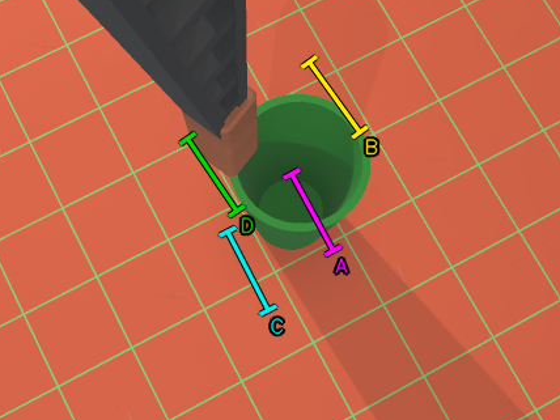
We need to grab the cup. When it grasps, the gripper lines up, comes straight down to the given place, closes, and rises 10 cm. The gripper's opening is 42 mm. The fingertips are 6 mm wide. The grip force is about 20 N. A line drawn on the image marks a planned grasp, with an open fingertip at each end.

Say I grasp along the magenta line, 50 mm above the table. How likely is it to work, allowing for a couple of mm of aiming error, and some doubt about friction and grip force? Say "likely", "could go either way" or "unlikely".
likely
